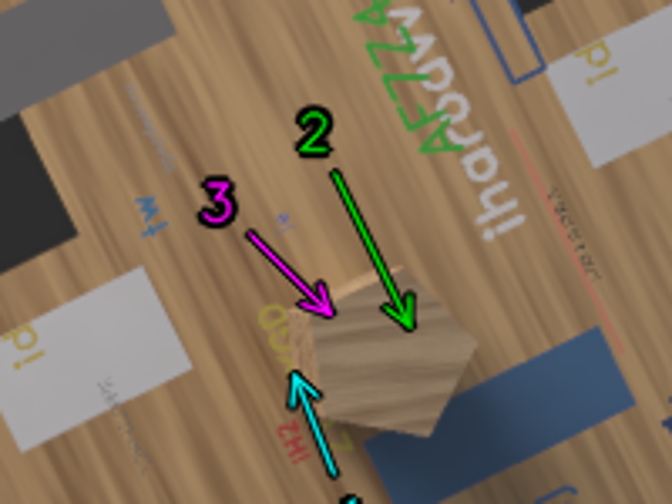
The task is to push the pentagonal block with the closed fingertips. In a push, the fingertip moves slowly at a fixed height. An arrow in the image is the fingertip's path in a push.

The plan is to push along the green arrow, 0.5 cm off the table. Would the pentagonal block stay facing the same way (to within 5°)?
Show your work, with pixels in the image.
The push goes from (334, 173) to (409, 325).
In the image, it goes mostly down.
The center of mass is at (373, 353). Projected to the push's height, it's at (362, 351).
The push's line passes right of the center of mass.
Pushing down, right of the center of mass, turns it clockwise.
Answer: No
